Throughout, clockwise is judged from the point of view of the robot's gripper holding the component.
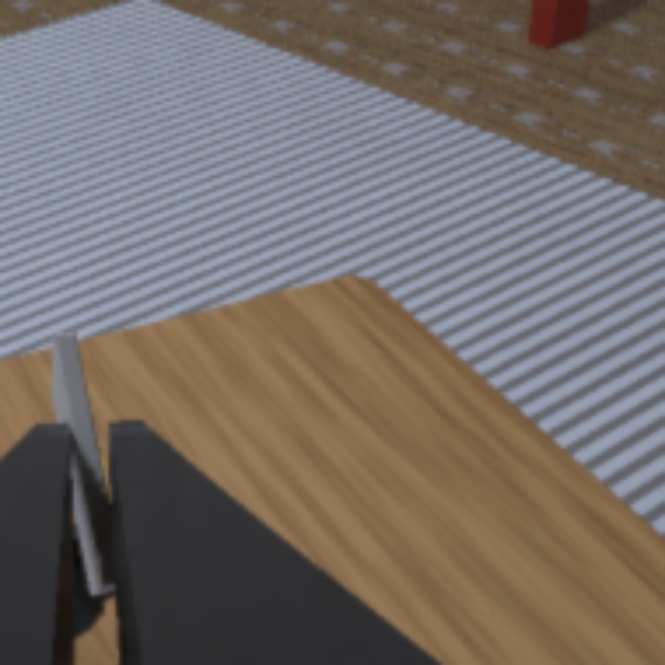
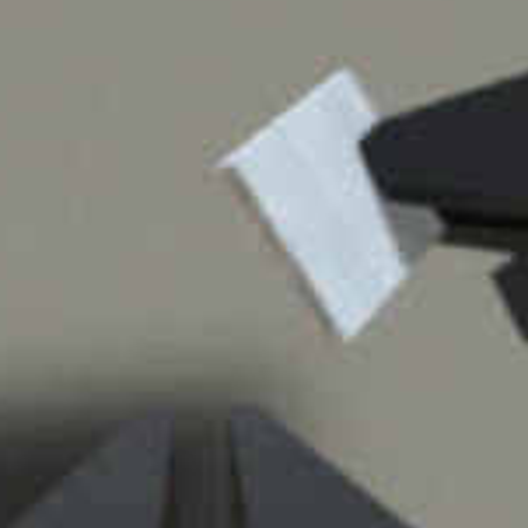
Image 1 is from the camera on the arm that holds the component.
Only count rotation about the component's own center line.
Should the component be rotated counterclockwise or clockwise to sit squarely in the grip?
clockwise
